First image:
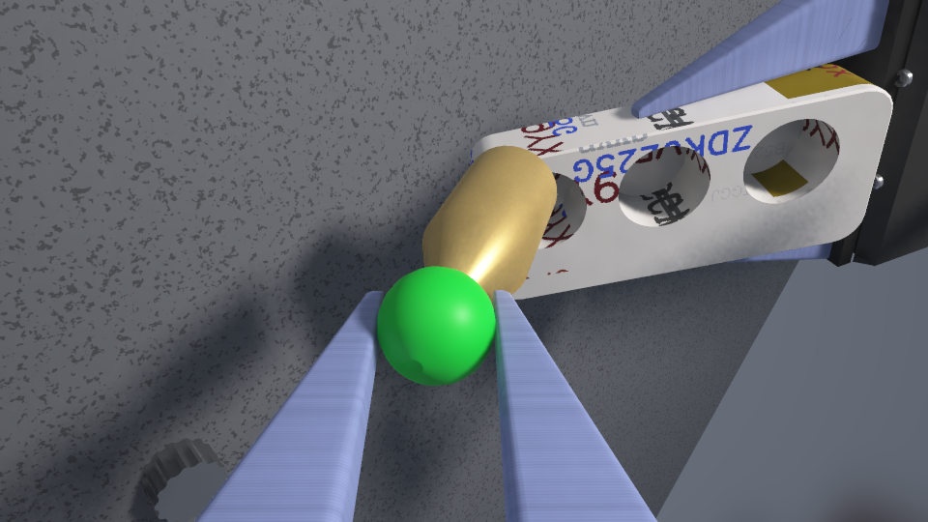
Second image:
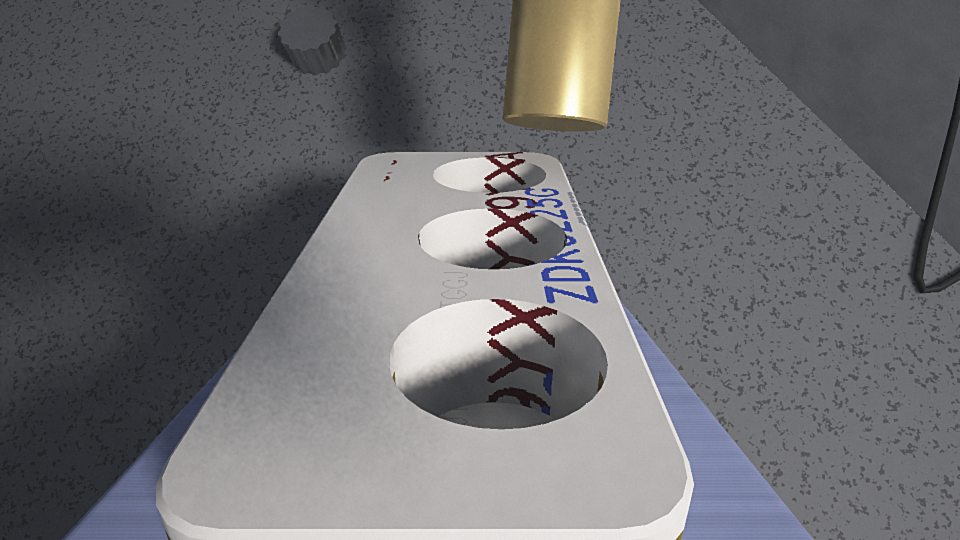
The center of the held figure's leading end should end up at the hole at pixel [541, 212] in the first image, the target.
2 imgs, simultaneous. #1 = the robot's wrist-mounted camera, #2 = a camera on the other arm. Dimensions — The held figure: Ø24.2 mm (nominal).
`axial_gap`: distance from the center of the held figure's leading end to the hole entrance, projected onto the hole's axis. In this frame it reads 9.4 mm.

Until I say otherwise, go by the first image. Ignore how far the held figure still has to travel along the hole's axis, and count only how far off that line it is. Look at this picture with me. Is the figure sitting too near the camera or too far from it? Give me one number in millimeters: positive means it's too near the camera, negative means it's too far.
+16 mm
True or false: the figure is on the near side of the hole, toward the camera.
True
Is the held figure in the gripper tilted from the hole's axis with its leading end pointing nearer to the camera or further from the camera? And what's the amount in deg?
7 degrees further
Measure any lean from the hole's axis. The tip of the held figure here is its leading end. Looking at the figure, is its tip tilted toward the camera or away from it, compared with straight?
away
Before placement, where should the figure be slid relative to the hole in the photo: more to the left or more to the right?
It should be slid more to the right.
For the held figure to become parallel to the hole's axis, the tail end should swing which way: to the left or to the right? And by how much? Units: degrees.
20 degrees right
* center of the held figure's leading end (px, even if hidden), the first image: [511, 188]
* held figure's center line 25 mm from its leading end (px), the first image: [484, 238]
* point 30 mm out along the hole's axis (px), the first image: [560, 276]
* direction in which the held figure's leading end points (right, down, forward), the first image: [0.31, -0.55, 0.77]
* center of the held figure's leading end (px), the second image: [553, 124]
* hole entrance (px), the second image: [489, 173]
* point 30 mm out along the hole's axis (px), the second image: [490, 31]
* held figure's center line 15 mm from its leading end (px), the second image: [560, 57]
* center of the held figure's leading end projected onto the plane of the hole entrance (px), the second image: [551, 163]
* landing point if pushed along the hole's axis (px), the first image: [507, 171]
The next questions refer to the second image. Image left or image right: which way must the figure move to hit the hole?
Image left
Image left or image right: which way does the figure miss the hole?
Image right
